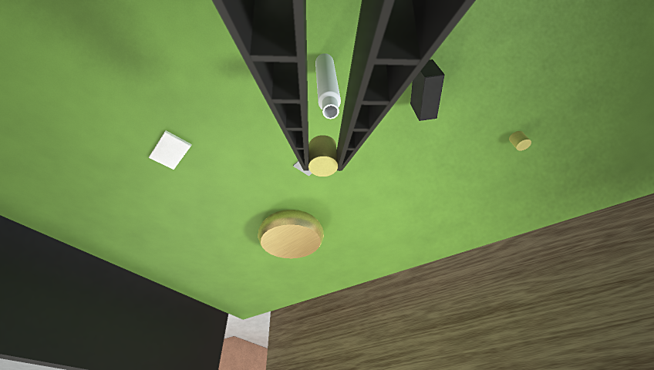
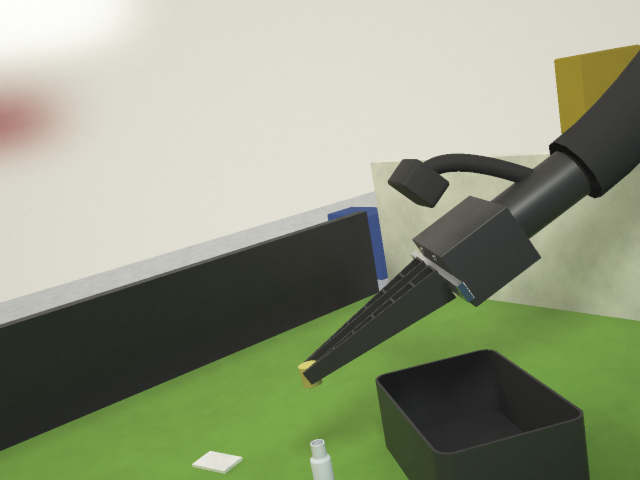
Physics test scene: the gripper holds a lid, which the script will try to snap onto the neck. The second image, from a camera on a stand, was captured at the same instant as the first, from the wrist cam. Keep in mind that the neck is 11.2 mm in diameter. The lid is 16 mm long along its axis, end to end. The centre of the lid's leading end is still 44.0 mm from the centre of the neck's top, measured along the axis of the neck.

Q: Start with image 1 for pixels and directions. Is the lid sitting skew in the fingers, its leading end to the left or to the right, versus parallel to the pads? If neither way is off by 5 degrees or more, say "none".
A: none
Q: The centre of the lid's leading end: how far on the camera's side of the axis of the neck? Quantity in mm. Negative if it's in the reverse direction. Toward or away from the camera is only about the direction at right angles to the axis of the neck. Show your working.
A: Image 1: leading end at (322, 145), neck at (330, 111)
Image 2: leading end at (313, 384), neck at (317, 442)
Let g be the gap along the axis, d the offset away from image 1's camera, and s the offset to the right in image 1
s ≈ -7.0 mm
In image 1 it looks 17.1 mm out along the axis: 0.51 g + 0.86 d + 0.03 s = 17.1
In image 2 it looks 42.9 mm out along the axis: 0.89 g - 0.08 d - 0.45 s = 42.9
Solving: g = 44.1 mm, d = -6.0 mm
So: 6.0
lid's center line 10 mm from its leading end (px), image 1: (323, 158)
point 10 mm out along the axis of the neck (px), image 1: (331, 119)
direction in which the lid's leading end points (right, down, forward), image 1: [-0.03, -0.77, 0.64]
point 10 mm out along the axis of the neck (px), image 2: (315, 430)
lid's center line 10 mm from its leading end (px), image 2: (309, 372)
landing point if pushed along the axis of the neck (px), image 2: (322, 436)
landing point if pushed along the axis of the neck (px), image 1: (319, 104)
